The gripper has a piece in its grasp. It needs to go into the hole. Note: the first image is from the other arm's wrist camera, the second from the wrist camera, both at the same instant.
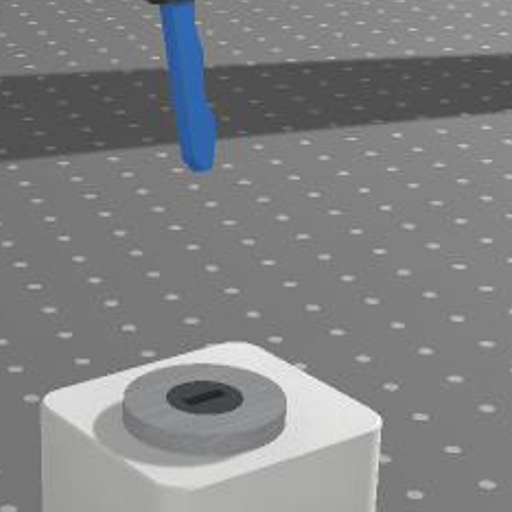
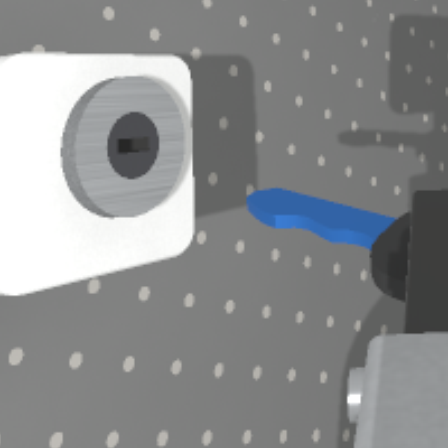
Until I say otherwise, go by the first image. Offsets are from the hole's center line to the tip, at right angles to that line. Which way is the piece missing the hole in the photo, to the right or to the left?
It's missing it to the left.

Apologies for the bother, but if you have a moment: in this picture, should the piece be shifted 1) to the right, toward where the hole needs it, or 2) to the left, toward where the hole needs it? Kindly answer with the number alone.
1

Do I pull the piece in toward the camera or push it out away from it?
Pull it in toward the camera, 13.3 mm.

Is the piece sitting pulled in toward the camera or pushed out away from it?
Pushed out away from the camera, 13.3 mm.

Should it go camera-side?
Yes.

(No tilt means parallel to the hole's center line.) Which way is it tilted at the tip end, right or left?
right

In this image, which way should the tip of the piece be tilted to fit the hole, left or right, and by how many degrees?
Left, 10 degrees

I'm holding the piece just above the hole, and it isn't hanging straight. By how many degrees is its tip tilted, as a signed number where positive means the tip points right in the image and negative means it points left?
10°

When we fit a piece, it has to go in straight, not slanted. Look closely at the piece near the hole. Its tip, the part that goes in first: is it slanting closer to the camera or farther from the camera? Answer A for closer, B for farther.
A

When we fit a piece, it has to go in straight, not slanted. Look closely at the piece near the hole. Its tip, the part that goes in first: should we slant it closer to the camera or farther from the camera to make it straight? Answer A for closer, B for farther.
B

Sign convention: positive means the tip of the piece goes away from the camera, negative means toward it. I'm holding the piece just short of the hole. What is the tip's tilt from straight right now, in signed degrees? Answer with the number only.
-10
